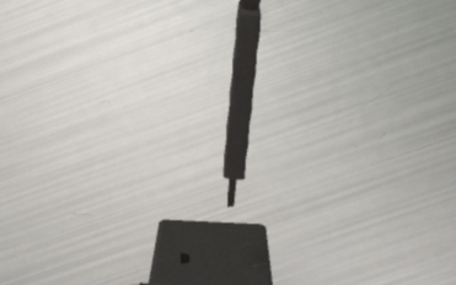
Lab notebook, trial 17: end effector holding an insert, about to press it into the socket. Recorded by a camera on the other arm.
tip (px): [230, 202]
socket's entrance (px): [185, 258]
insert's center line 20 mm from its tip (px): [240, 97]
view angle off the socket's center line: 65°
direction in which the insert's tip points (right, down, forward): [-0.07, 0.89, 0.45]
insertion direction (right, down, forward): [-0.04, 0.92, 0.38]
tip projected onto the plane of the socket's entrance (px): [227, 257]

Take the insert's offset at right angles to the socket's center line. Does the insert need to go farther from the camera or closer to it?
Closer to the camera, by 1.1 mm.

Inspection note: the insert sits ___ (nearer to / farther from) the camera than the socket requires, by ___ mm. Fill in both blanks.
Farther from, 1.1 mm

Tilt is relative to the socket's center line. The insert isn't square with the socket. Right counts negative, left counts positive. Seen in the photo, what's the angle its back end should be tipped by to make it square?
2°

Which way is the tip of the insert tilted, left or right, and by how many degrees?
Left, 2 degrees

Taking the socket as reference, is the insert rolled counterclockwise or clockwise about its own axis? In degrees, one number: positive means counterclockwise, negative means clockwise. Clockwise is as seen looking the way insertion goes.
0

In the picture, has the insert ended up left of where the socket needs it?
No

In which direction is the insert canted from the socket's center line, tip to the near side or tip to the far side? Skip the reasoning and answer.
far side

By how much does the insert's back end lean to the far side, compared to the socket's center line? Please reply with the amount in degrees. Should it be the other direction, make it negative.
-4
